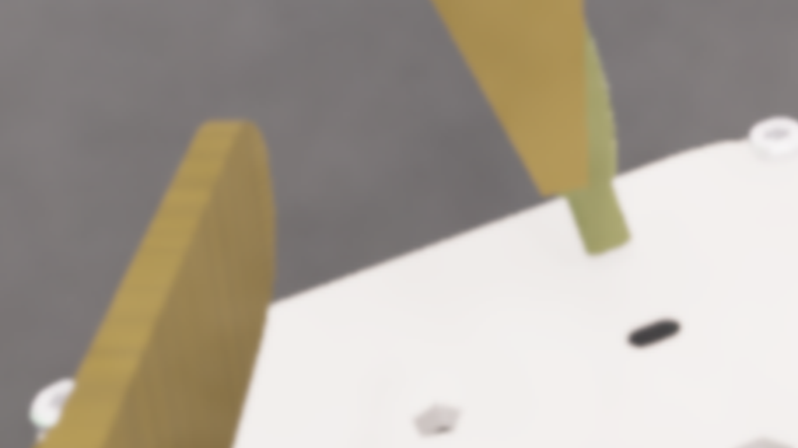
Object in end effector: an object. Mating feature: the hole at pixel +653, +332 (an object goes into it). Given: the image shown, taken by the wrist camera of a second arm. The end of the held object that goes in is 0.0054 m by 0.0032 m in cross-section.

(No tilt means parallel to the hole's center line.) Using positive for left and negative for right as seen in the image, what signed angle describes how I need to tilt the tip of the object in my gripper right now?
9°
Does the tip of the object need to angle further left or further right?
Further left
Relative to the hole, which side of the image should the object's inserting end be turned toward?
Left
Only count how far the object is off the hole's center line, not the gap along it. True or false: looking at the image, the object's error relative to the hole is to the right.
False
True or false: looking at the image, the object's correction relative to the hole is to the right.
True
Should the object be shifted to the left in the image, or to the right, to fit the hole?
It should be shifted to the right.
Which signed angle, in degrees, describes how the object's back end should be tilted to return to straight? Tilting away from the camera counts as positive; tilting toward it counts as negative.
-10°
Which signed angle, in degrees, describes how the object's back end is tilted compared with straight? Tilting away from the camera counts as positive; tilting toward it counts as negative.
+10°
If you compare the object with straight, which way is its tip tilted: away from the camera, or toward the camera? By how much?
Toward the camera, 10 degrees
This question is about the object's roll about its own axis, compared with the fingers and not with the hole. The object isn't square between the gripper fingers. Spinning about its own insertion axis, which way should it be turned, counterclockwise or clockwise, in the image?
clockwise
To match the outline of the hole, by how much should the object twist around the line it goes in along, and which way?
Anticlockwise, 11°.
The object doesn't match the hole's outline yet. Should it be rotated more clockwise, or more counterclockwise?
It should be rotated more counterclockwise.
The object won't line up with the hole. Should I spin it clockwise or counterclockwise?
Spin it 11° counterclockwise.
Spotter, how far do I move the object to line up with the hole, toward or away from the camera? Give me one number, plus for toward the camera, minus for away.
+11.7 mm
